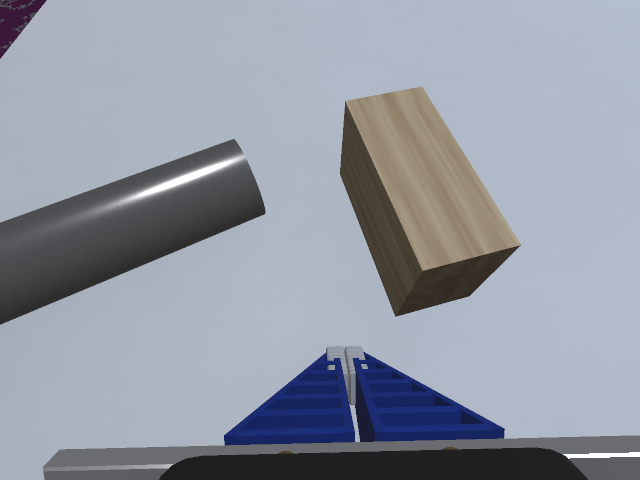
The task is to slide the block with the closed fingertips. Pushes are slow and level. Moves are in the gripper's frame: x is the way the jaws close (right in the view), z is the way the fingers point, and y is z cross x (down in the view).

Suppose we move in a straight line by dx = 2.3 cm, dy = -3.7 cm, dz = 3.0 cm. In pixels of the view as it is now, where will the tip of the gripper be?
(388, 248)

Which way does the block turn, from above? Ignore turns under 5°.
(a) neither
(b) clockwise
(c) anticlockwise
c

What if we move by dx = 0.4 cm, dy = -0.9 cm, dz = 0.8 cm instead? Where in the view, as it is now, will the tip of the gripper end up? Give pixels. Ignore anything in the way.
(352, 329)

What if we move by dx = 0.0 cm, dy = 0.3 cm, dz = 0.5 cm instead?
(343, 361)
